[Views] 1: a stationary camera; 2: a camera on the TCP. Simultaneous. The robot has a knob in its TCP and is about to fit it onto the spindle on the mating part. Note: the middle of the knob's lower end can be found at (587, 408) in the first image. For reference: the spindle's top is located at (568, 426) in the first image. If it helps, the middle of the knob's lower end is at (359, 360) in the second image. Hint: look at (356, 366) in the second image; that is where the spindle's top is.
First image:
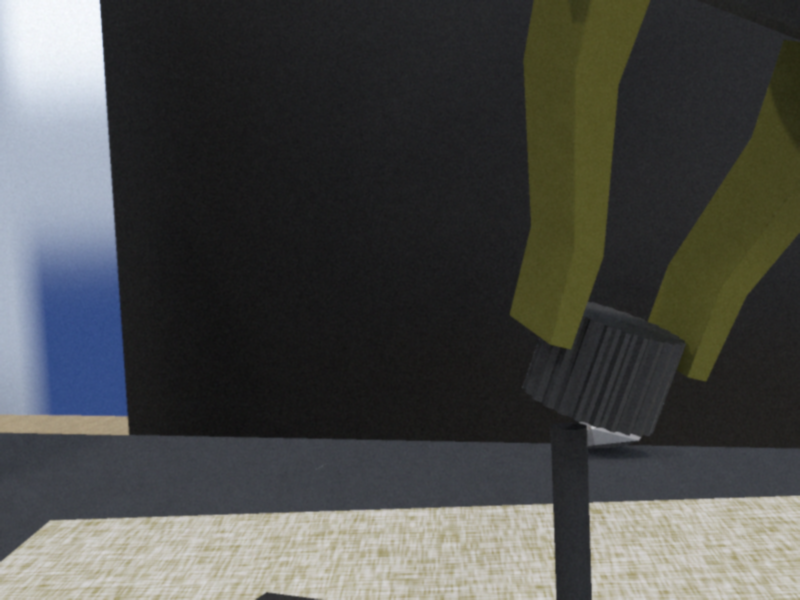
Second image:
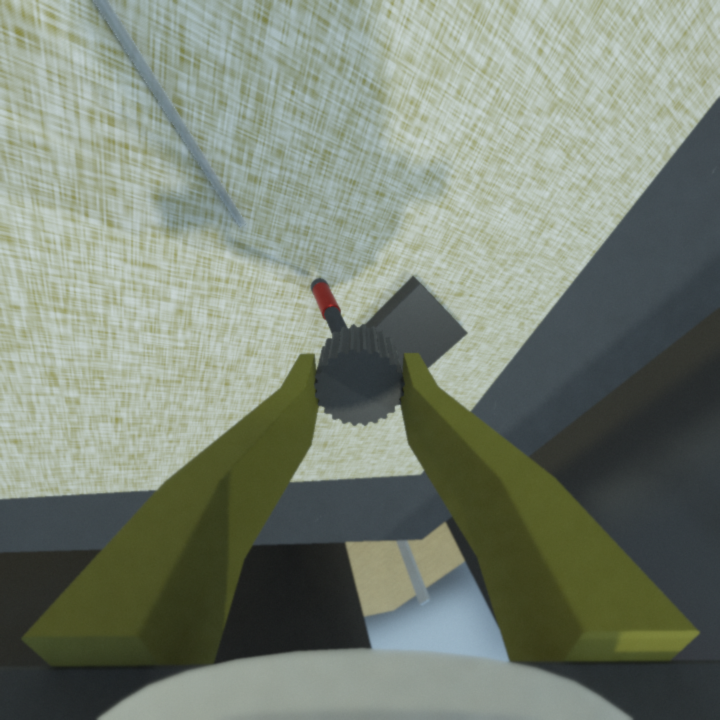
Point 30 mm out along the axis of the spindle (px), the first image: (564, 292)
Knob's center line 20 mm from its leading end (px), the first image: (618, 321)
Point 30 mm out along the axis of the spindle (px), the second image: (381, 422)
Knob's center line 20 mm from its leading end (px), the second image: (359, 389)
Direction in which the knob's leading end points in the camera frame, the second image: [-0.01, -0.47, 0.88]
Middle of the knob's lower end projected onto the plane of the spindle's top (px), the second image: (354, 351)
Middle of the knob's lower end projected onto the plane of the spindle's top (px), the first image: (588, 432)
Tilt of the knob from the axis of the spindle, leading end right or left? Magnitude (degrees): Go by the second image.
Right, 12°
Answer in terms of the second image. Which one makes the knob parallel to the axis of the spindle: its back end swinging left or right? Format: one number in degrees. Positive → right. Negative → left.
12
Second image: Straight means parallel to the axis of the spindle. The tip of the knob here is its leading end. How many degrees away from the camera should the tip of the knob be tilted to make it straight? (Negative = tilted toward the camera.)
-17°
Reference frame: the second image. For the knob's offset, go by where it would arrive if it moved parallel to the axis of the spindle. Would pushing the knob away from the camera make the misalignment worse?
No
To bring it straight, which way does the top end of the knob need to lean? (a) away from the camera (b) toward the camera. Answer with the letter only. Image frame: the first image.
a
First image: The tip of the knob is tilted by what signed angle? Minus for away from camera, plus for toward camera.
-2°
